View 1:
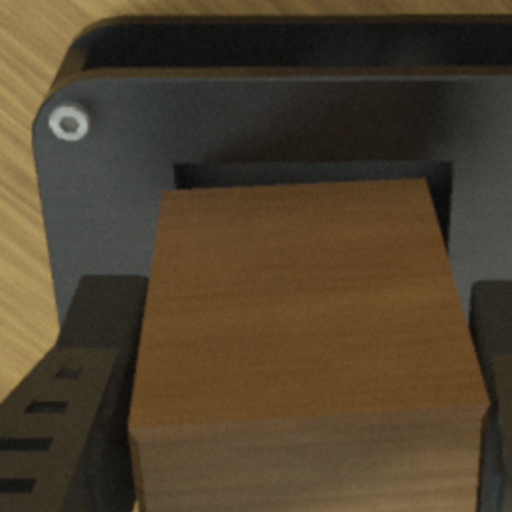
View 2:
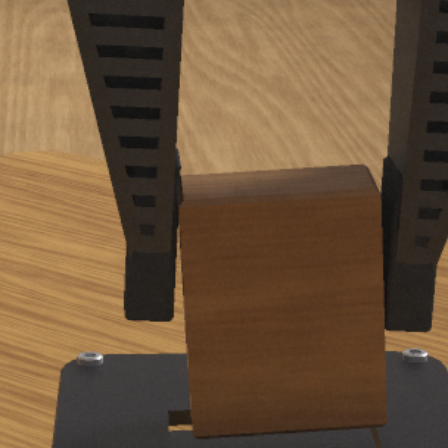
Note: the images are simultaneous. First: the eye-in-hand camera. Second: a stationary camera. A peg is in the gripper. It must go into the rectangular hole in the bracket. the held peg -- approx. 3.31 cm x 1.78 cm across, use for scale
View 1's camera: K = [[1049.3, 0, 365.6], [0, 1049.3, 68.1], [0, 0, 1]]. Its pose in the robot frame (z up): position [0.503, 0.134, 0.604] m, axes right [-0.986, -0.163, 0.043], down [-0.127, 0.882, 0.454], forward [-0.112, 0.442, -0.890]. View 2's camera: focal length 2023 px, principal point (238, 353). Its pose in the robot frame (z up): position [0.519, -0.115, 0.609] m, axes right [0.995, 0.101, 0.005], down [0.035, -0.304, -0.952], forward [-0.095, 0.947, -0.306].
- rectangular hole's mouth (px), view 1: (314, 228)
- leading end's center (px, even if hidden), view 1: (296, 239)
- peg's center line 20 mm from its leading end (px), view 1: (303, 339)
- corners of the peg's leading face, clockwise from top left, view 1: (170, 192), (416, 181), (413, 282), (179, 295)
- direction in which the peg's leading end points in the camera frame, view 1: [-0.10, -0.42, 0.90]
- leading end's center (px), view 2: (286, 416)
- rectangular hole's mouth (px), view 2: (272, 428)
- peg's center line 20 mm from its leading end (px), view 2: (281, 307)
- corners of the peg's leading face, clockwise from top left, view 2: (195, 405), (370, 394), (381, 427), (198, 439)
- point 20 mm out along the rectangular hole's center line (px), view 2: (273, 319)
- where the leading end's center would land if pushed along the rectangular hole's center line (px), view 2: (286, 428)
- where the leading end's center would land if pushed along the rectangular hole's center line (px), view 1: (296, 228)
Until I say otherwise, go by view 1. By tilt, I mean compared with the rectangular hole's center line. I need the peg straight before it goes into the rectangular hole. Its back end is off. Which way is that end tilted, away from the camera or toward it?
Toward the camera.
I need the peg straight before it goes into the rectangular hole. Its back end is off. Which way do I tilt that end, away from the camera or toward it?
Away from the camera.
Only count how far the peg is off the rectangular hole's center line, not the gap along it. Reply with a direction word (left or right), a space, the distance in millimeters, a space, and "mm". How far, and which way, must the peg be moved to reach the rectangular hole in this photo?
right 2.4 mm
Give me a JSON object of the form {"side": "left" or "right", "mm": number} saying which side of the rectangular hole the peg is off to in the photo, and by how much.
{"side": "left", "mm": 2.4}
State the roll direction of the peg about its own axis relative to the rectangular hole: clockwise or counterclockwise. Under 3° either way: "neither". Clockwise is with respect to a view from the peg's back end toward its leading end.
neither
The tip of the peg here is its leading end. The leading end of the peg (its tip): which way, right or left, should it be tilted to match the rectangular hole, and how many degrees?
Right, 3°
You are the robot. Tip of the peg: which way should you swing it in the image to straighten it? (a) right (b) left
a
